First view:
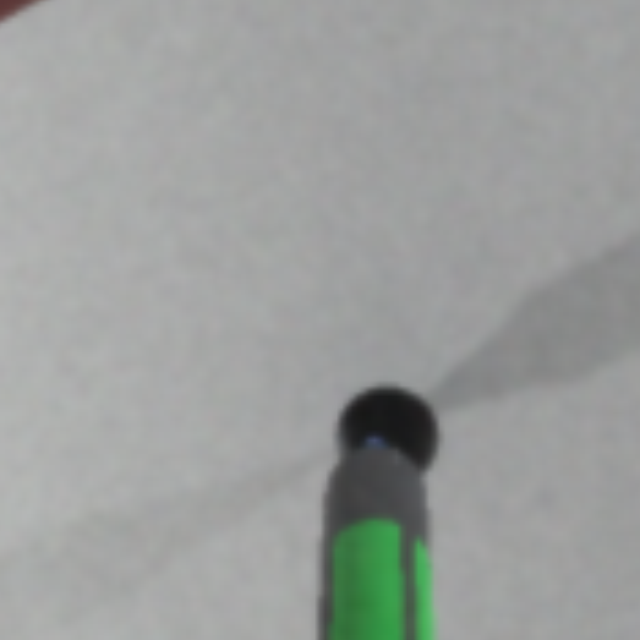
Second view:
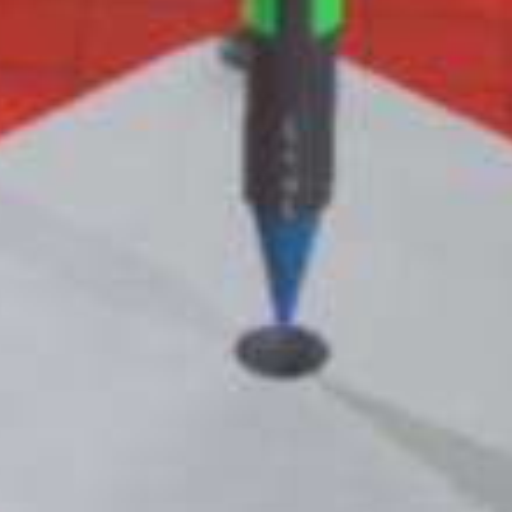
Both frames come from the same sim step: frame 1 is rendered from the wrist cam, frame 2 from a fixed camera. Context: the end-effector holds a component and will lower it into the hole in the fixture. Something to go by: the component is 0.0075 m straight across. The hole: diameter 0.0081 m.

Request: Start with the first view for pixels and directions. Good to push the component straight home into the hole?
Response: Not yet. Move the component 0.9 mm right. Then push it straight in.
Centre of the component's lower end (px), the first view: [375, 443]
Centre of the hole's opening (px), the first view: [387, 438]
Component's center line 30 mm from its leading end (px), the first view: [375, 575]
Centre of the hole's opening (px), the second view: [282, 351]
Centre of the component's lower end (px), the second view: [283, 332]
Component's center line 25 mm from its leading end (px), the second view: [290, 70]
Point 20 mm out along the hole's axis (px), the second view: [290, 144]
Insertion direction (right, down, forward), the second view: [-0.04, 0.91, 0.41]
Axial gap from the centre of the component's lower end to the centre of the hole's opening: 2.5 mm
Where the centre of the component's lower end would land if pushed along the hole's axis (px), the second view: [282, 358]
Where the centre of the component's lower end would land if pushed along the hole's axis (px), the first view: [375, 434]
